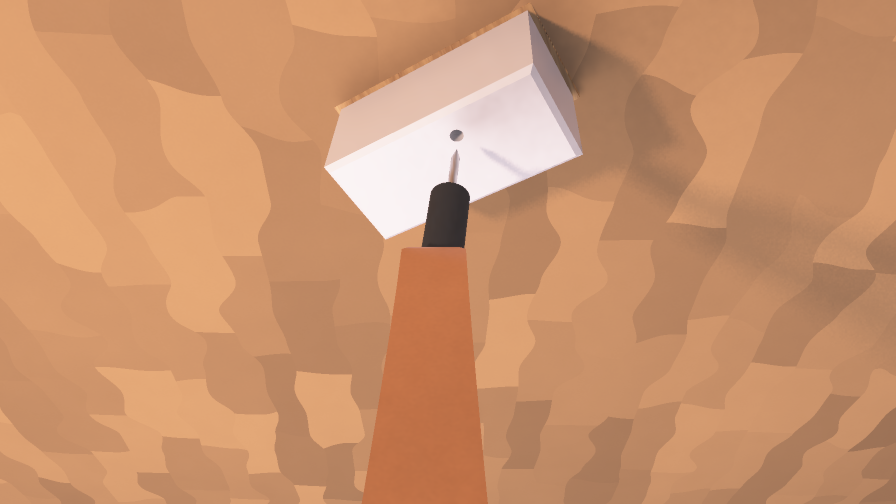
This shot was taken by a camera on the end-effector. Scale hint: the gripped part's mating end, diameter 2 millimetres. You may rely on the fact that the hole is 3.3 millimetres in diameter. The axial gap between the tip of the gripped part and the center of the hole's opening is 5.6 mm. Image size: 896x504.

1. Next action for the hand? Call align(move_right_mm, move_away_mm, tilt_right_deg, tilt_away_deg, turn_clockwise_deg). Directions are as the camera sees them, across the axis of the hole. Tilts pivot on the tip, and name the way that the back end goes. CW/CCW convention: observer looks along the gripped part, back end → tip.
align(-0.2, -0.1, 3, -6, 0)
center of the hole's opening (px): (456, 135)
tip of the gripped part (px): (456, 149)
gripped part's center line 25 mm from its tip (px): (445, 229)
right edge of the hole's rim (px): (463, 136)
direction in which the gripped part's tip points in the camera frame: [0.10, -0.74, 0.66]
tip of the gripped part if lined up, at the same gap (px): (455, 149)
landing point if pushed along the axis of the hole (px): (457, 136)
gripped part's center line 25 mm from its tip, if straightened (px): (452, 220)
